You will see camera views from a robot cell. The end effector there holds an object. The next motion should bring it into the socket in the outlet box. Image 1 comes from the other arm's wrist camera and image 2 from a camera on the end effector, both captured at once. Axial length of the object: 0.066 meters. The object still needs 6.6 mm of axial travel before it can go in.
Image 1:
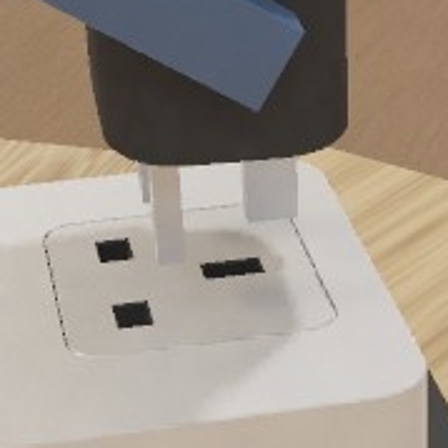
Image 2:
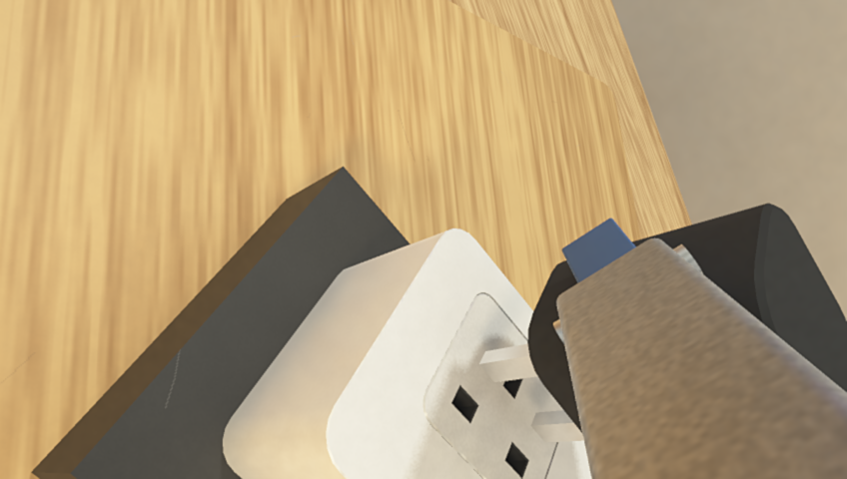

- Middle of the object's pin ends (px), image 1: [223, 220]
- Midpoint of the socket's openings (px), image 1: [184, 274]
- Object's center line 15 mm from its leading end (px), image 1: [217, 127]
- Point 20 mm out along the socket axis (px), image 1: [173, 151]
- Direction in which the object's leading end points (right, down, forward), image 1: [0.00, 0.79, 0.61]
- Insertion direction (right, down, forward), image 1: [0.01, 0.79, 0.61]
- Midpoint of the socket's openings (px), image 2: [505, 401]
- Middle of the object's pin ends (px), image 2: [526, 368]
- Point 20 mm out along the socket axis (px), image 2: [570, 395]
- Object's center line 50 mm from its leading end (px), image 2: [727, 338]
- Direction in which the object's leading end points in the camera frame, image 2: [-0.68, 0.26, 0.69]
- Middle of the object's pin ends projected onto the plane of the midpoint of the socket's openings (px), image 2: [507, 371]
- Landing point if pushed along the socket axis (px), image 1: [225, 259]
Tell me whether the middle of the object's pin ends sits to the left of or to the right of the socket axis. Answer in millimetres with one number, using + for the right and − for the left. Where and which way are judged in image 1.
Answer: 6.6
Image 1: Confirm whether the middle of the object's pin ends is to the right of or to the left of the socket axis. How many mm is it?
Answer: Right, 6.6 mm
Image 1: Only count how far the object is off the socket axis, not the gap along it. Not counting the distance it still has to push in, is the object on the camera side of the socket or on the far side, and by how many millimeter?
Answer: On the far side, 4.2 mm.
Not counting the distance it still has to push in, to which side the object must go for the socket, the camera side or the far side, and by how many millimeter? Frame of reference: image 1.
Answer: To the camera side, 4.2 mm.
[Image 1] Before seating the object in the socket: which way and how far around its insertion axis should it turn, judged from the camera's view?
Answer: counterclockwise 2°
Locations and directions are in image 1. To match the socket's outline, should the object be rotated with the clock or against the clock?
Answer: against
